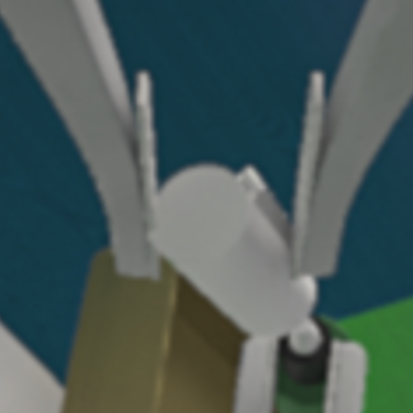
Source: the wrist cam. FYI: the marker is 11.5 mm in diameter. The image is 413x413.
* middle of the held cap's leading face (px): [272, 296]
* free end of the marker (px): [301, 324]
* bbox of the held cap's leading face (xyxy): [230, 254, 315, 338]
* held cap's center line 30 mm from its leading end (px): [214, 231]
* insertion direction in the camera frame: [0.11, 0.25, 0.96]
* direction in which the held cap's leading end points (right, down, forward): [0.30, 0.22, 0.93]
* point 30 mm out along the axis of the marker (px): [287, 263]
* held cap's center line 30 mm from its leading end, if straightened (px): [252, 226]
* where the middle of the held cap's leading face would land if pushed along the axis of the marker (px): [279, 319]
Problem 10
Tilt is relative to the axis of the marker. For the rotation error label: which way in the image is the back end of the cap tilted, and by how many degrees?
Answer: Left, 11°
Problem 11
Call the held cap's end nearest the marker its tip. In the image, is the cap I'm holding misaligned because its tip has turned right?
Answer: Yes
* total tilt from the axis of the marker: 11°
